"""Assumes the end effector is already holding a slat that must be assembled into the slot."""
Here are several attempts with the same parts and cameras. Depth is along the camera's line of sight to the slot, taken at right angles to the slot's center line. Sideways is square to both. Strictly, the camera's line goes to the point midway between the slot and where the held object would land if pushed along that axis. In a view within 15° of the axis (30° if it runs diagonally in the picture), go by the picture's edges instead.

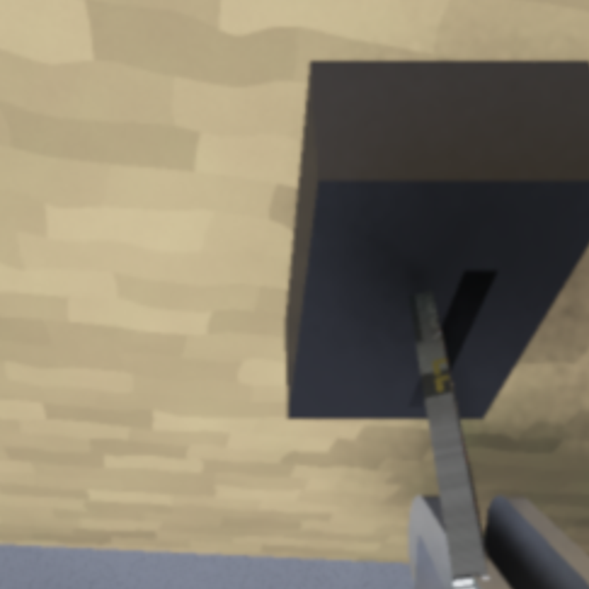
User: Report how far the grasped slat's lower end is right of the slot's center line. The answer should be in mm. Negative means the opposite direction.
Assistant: -2
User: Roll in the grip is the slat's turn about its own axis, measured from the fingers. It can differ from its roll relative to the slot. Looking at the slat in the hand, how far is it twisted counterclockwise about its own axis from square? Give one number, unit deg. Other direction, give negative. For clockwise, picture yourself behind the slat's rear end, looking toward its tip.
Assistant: +21
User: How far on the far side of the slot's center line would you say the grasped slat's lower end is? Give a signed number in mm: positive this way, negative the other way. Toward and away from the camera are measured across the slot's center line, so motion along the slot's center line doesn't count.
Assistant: +1
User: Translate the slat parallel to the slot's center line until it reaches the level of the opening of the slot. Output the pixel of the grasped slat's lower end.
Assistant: (436, 352)
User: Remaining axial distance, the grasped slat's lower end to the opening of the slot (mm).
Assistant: 7 mm

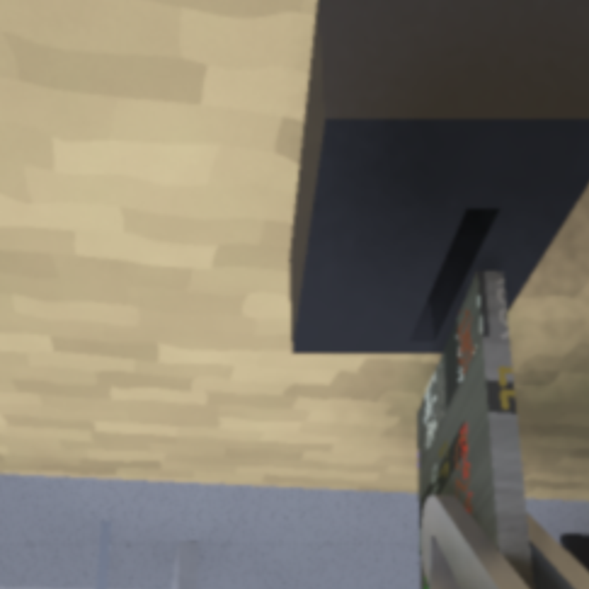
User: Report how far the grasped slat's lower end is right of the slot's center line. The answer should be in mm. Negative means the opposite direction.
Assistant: -1
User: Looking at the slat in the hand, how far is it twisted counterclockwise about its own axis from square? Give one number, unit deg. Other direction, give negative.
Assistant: 0
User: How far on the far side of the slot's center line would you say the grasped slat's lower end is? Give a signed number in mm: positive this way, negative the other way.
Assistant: -7
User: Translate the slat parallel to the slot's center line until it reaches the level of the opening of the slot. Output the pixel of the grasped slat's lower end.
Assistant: (443, 266)
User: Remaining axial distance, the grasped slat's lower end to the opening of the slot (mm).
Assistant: 20 mm

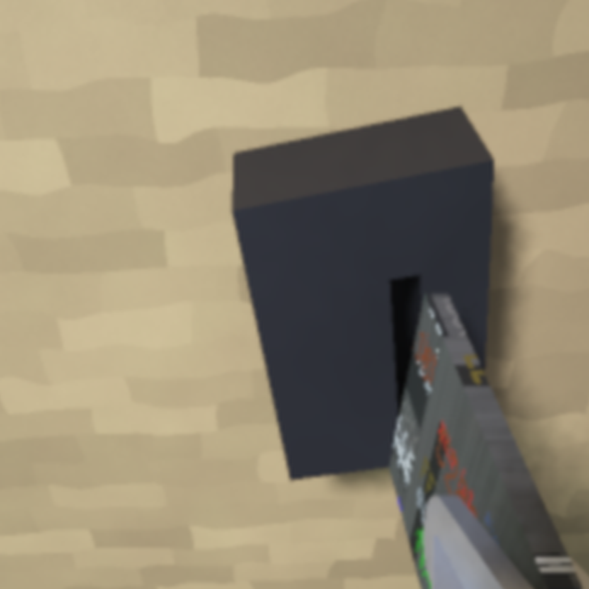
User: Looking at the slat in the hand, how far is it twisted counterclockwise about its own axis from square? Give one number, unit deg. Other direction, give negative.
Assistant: 0
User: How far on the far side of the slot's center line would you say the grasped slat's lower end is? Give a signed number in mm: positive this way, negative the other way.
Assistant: -3
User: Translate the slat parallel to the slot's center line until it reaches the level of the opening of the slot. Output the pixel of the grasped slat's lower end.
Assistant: (406, 358)
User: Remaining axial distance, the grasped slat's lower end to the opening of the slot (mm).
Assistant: 11 mm

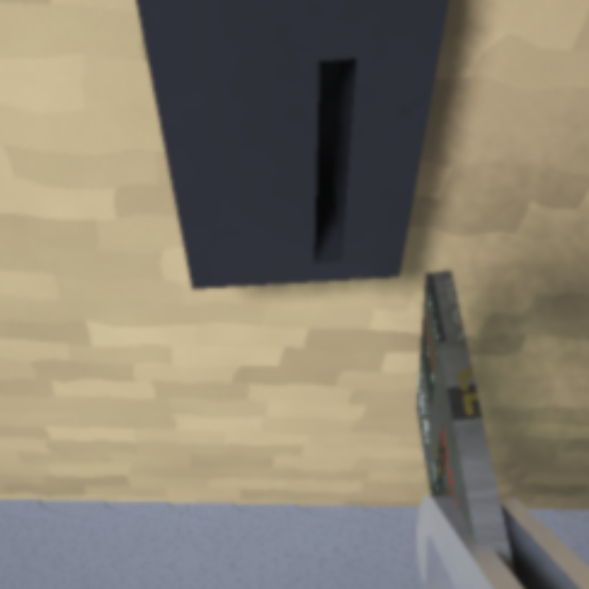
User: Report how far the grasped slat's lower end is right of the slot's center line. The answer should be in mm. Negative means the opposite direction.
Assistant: +14
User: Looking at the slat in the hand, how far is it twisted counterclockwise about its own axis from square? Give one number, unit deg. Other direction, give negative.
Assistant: +11
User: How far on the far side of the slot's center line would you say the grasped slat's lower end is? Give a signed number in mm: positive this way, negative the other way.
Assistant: +20
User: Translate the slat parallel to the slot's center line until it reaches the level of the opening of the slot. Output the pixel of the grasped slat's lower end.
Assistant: (413, 235)
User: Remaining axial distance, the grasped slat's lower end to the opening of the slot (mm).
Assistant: 29 mm

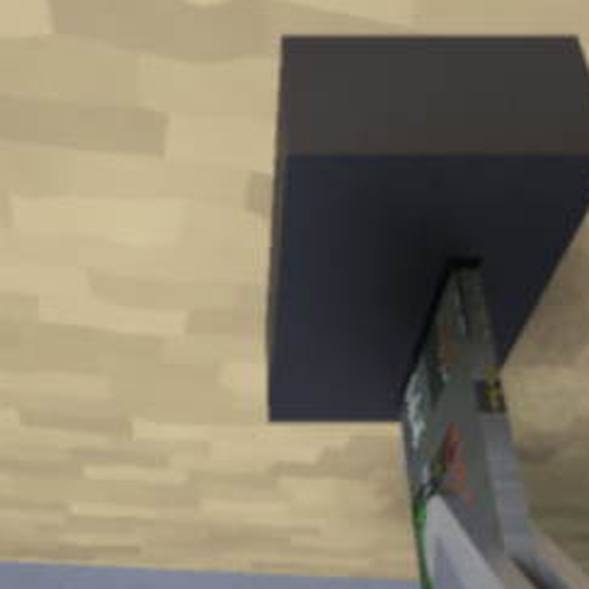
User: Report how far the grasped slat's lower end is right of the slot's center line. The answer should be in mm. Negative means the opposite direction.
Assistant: 0
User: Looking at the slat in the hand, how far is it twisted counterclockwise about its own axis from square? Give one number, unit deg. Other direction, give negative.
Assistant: 0
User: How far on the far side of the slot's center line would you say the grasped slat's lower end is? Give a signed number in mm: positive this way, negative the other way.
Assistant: 0
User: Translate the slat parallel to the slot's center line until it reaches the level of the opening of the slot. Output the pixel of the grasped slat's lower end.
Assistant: (432, 343)
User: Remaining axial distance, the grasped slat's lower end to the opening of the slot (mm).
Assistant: 2 mm

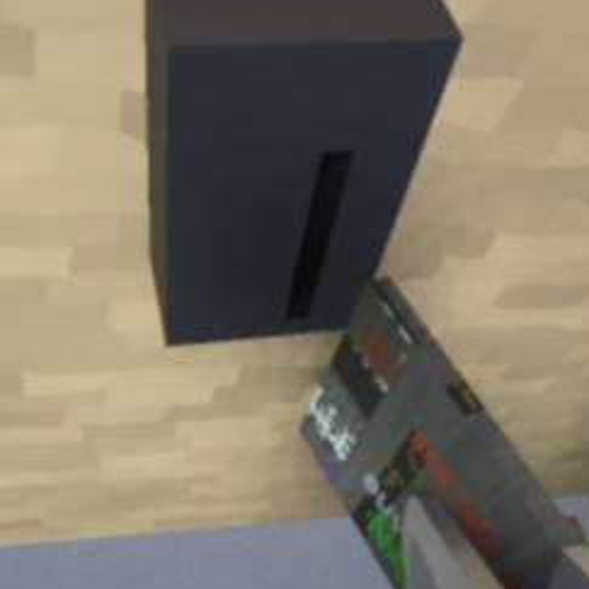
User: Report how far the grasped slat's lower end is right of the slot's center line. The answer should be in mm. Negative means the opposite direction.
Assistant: -2
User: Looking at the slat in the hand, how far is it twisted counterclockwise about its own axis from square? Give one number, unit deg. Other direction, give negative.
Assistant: -12
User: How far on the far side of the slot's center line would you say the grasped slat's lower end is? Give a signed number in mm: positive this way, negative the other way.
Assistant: -1
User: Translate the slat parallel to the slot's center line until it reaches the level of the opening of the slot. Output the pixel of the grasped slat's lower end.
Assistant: (302, 247)
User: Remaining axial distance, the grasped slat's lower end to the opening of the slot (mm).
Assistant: 29 mm

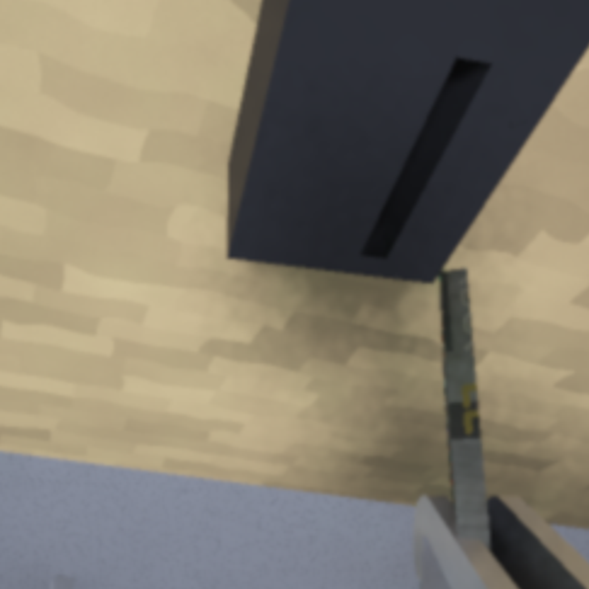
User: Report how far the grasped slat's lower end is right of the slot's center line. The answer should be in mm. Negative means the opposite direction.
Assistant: +3
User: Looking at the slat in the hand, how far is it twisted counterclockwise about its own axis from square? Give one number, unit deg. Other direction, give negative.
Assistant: +16
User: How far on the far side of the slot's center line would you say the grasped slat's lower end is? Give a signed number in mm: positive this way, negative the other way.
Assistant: +12
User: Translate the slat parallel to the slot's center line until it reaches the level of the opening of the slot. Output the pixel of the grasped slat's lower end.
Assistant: (436, 217)
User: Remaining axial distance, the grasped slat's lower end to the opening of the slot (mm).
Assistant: 28 mm

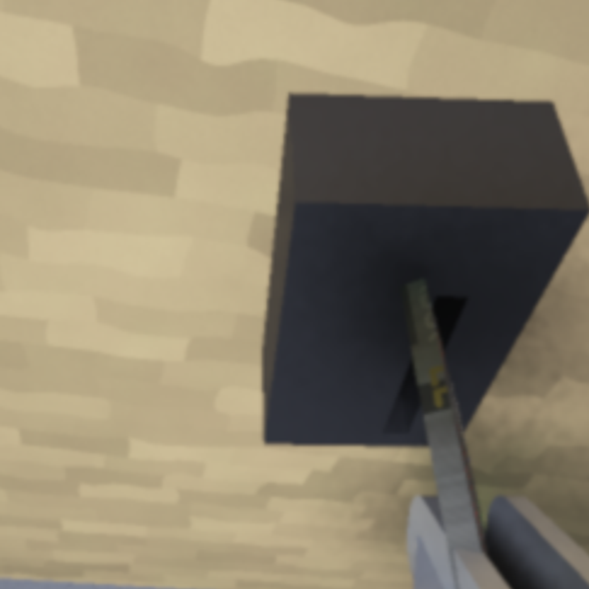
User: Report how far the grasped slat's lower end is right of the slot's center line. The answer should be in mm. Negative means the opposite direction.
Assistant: +3
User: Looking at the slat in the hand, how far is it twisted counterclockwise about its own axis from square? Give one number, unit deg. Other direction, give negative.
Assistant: +23
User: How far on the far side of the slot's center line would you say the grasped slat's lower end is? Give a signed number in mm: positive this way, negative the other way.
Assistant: -8
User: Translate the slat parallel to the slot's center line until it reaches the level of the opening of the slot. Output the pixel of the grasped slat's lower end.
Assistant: (431, 346)
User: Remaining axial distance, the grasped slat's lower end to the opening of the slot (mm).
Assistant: 4 mm
